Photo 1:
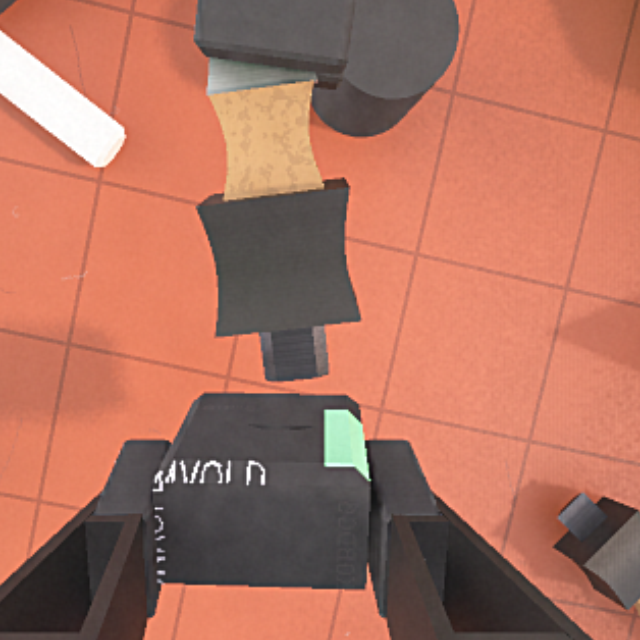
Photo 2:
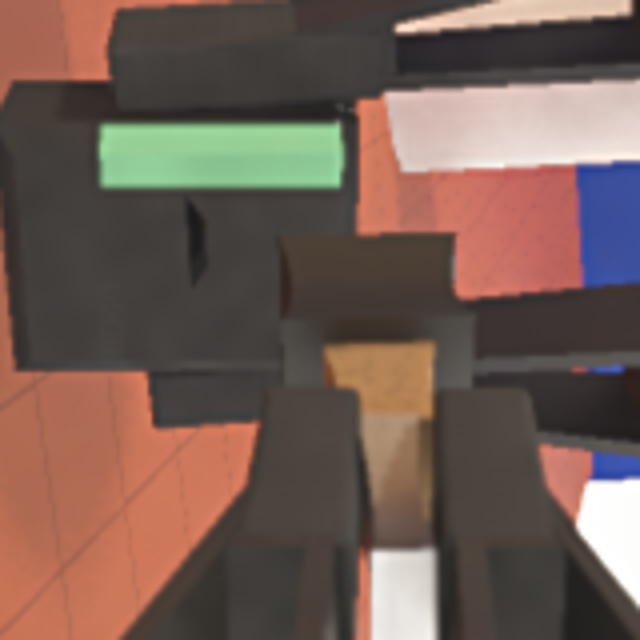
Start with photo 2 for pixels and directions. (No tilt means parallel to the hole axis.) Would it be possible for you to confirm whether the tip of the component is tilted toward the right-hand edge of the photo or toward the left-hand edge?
It is tilted toward the left-hand edge.
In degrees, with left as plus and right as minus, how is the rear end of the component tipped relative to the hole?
-2°
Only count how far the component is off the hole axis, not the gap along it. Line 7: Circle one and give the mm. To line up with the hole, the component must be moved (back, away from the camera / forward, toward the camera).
Back, away from the camera, 3.0 mm
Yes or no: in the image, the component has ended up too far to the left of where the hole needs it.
No
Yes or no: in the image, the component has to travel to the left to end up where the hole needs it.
Yes
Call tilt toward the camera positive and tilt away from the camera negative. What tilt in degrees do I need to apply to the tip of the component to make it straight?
-7°
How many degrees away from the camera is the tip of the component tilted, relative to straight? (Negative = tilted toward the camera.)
-7°
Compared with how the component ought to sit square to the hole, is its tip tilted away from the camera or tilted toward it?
Toward it
